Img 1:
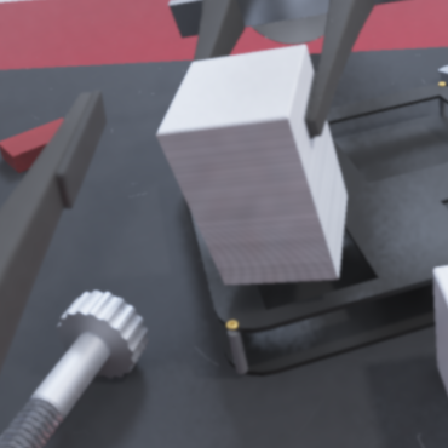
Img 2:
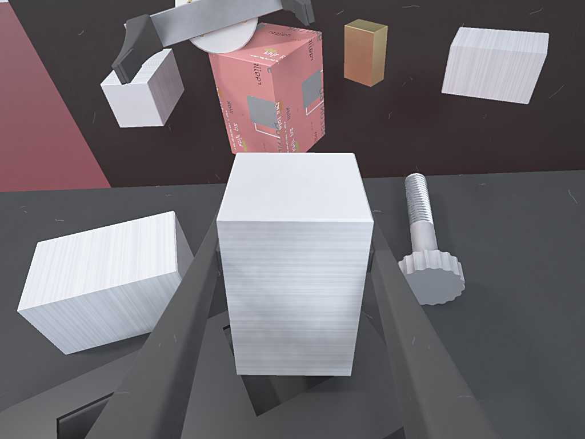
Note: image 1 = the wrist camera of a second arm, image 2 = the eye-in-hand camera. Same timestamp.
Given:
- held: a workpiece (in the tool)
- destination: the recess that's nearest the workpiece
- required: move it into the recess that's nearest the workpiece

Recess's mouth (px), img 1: (306, 260)
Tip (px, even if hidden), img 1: (289, 239)
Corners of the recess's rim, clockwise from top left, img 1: (242, 244), (340, 218), (379, 278), (266, 310)
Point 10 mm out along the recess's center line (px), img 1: (304, 242)
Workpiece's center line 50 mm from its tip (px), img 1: (259, 156)
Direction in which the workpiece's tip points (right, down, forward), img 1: [0.26, 0.79, 0.55]
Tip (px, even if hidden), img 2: (294, 330)
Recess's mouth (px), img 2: (284, 346)
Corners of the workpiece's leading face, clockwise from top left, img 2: (250, 294), (338, 295), (348, 375), (239, 374)
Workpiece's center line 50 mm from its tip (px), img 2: (294, 254)
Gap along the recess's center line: 12.9 mm
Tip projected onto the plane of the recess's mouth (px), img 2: (296, 342)
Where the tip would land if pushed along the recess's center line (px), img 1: (292, 262)
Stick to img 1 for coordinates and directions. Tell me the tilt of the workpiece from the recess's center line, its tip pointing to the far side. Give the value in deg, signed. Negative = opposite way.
9
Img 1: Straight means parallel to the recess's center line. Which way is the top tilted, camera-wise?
Toward the camera.
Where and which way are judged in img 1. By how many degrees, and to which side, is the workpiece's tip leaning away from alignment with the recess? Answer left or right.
8 degrees, right
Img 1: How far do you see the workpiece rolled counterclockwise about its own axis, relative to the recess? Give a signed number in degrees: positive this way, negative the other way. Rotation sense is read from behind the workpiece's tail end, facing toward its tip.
-25
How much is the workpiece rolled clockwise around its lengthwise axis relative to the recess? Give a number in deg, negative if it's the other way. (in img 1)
25
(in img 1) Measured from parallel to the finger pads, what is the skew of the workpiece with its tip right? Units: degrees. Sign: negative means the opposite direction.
0
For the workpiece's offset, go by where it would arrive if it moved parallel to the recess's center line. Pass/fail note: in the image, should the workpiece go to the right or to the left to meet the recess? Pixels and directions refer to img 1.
To the right
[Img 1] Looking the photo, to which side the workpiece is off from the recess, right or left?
Left
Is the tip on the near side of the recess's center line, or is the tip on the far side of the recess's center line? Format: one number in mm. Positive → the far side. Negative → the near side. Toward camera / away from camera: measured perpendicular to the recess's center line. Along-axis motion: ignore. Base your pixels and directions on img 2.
0.4
